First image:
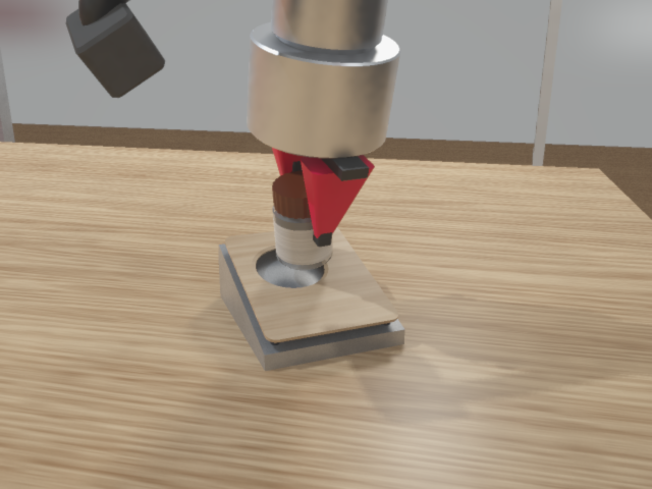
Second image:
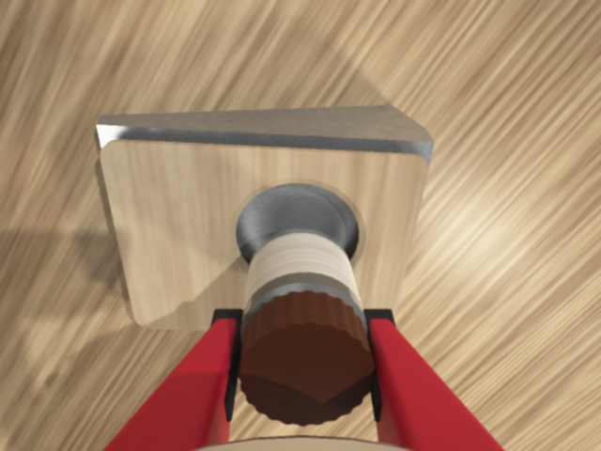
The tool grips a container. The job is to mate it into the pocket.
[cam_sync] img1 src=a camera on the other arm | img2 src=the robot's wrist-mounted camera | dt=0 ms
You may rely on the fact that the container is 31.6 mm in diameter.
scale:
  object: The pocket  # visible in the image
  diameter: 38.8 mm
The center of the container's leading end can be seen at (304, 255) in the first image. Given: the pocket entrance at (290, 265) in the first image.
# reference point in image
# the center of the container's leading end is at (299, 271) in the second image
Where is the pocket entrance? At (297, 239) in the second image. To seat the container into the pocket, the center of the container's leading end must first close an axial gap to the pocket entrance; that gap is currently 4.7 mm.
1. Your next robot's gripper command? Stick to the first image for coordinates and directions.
Swing the container's rear end 8° to the right, pivoting on its leading end. Shift the container 7.6 mm to the left and 4.3 mm nearer to the camera. Then guide it straight in.
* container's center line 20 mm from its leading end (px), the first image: (303, 225)
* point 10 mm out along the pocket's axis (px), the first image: (291, 250)
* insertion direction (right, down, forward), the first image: [-0.11, 0.83, 0.55]
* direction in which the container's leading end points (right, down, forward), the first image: [0.03, 0.83, 0.56]
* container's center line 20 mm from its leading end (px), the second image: (302, 309)
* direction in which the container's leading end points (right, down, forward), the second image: [-0.03, -0.43, 0.90]
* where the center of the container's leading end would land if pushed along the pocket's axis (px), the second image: (299, 262)
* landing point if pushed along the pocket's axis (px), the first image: (304, 262)
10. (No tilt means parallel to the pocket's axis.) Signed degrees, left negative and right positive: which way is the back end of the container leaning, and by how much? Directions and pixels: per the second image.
+2°
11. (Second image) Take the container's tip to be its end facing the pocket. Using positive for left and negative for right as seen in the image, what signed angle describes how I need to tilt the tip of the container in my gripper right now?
-2°
